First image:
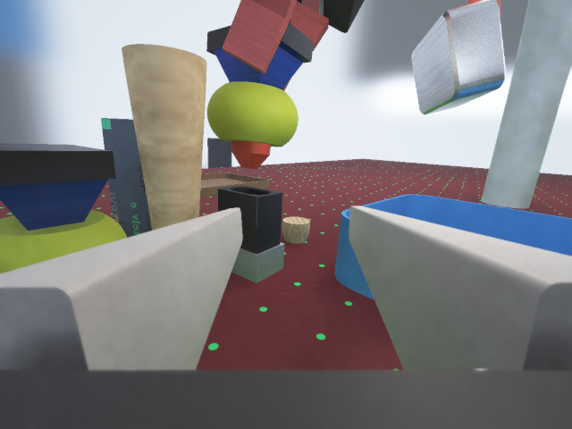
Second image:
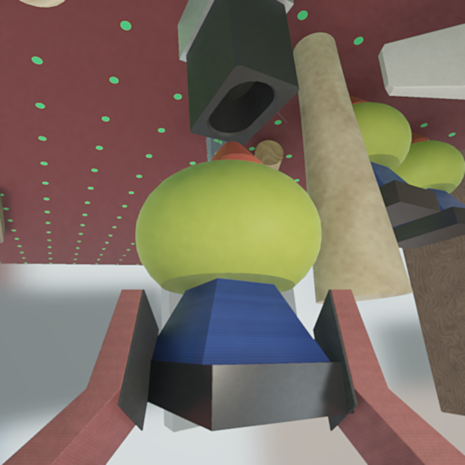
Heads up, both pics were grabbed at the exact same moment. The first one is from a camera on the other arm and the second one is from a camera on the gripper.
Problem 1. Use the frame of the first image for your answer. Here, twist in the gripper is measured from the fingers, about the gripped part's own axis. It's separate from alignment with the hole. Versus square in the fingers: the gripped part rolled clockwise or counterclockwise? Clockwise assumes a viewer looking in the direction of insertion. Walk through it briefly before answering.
Across its tip, its midline runs from (242, 167) to (255, 169)
Square in the fingers, that would run from (240, 167) to (257, 169)
So it's rolled about 30° clockwise
Answer: clockwise

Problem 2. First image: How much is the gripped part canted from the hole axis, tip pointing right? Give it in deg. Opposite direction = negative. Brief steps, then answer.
Tip at (249, 168)
50 mm back along its center line: (256, 87)
If it were straight, that would be at (250, 85)
The difference has a component of 5.8 px right
At about 1.64 px/mm, that's 5.8 / 1.64 = 3.5 mm
Its back end leans asin(3.5 / 50) = 4° that way, so its tip points left
Answer: -4

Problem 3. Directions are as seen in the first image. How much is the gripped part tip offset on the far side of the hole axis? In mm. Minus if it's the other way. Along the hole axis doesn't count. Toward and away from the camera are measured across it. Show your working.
The first image: tip at (249, 168), hole at (250, 190)
The second image: tip at (228, 151), hole at (240, 112)
Let g be the gap along the axis, d the offset away from the first image's camera, and s the offset to the right in the first image
s ≈ -0.9 mm
In the first image it looks 14.5 mm out along the axis: 0.98 g + 0.18 d = 14.5
In the second image it looks -5.6 mm across the axis (right is positive): -0.99 d - 0.16 s = -5.6
Solving: g = 13.7 mm, d = 5.8 mm
Answer: 5.8

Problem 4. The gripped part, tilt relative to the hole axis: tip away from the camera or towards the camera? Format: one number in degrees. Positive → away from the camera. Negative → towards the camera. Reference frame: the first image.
-4

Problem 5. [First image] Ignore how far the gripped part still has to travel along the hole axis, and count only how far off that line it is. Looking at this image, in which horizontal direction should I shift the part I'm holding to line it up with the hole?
To the right.

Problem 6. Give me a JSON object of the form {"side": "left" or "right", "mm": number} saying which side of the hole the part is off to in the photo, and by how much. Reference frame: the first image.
{"side": "left", "mm": 0.9}
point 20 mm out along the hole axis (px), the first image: (250, 159)
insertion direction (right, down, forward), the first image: [-0.05, 0.96, 0.26]
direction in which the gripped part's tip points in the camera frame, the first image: [-0.11, 0.98, 0.18]
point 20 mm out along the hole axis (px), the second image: (246, 162)
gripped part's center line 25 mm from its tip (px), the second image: (228, 218)
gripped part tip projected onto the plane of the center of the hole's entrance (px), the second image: (225, 117)
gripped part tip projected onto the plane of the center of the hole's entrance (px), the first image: (248, 188)

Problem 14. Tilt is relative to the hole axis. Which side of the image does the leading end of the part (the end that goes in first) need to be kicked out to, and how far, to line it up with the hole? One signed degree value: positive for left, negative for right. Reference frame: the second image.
5°
